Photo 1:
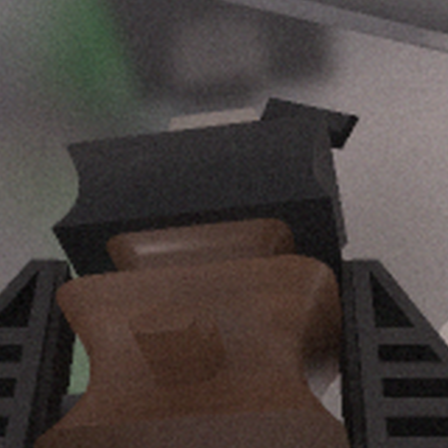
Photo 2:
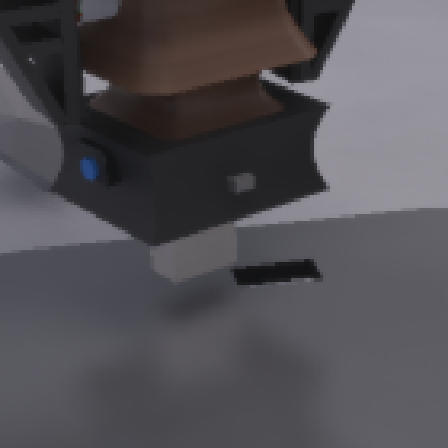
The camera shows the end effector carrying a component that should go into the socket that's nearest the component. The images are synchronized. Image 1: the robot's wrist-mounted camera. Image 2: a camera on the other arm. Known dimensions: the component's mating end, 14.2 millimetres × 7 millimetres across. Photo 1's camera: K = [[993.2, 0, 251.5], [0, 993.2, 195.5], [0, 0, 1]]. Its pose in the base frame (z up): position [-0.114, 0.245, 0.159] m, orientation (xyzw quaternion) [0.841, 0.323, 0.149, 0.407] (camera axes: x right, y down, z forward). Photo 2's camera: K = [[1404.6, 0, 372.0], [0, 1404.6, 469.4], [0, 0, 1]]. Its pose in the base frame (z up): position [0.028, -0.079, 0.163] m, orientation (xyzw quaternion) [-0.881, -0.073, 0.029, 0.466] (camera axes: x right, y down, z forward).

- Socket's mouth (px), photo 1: (306, 124)
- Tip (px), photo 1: (216, 126)
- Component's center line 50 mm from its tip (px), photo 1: (208, 396)
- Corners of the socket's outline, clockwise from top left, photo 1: (269, 96), (360, 116), (341, 150), (254, 131)
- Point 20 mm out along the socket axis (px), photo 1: (309, 216)
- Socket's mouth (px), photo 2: (276, 273)
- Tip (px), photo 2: (194, 266)
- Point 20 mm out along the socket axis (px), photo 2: (274, 174)
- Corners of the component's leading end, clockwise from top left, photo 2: (154, 271), (212, 251), (234, 262), (176, 283)
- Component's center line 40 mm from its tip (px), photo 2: (183, 50)
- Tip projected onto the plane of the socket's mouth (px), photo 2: (196, 285)
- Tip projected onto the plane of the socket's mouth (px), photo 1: (217, 109)

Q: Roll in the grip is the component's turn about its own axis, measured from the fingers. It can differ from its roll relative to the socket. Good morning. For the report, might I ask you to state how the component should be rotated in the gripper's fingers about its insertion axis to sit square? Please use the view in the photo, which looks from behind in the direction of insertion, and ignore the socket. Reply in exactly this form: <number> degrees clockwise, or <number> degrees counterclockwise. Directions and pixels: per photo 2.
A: 10 degrees clockwise

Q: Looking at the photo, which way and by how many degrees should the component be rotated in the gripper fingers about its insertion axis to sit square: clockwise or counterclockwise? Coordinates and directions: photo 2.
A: clockwise, 10°

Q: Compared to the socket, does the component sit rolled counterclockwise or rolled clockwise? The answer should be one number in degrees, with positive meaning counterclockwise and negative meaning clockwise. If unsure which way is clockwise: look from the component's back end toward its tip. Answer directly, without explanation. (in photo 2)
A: 27

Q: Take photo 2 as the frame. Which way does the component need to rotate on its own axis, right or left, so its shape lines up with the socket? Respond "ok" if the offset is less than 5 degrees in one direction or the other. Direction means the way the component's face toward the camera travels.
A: Left

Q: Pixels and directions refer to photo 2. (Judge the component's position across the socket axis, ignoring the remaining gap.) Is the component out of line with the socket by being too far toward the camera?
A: Yes

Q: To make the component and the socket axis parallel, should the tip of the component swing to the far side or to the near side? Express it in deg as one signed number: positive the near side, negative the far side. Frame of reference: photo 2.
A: -1
